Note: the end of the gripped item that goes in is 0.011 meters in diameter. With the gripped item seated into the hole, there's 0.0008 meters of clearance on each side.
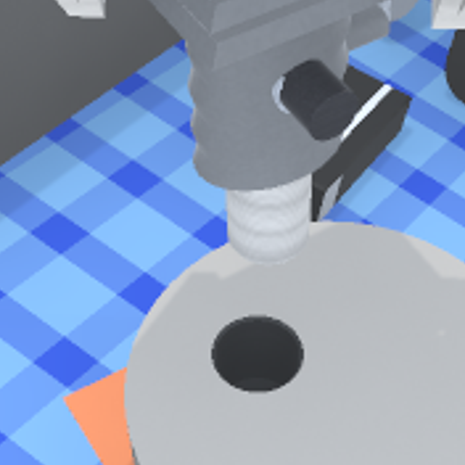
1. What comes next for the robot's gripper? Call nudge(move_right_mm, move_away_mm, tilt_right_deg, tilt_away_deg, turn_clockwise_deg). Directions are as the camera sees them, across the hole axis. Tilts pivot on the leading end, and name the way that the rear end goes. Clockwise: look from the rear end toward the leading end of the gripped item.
nudge(-1.2, -5.7, 1, -2, 0)
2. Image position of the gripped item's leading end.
(268, 235)
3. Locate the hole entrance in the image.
(257, 353)
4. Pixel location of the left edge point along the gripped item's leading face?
(229, 234)
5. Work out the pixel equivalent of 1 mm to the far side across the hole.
5.7
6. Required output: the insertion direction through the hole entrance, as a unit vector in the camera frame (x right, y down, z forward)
[-0.05, 0.56, 0.83]
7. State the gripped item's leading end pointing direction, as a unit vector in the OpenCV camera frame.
[-0.03, 0.59, 0.81]
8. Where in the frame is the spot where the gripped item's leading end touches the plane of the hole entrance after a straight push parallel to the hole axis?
(266, 321)
